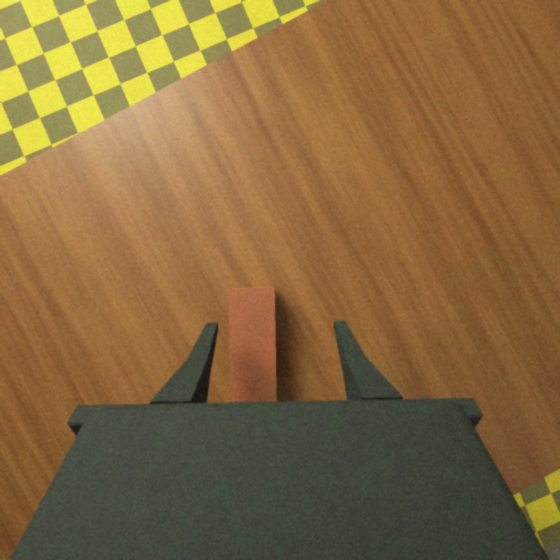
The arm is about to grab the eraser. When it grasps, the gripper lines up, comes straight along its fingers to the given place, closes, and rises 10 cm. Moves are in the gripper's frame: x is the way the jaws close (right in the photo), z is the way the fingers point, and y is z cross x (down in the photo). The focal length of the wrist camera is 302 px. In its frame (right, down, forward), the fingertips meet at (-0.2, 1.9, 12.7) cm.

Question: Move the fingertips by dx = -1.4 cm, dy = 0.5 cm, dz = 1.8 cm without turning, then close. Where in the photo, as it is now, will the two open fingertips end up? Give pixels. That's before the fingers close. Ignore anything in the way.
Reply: (195, 307) and (297, 305)

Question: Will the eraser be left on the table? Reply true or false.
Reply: false
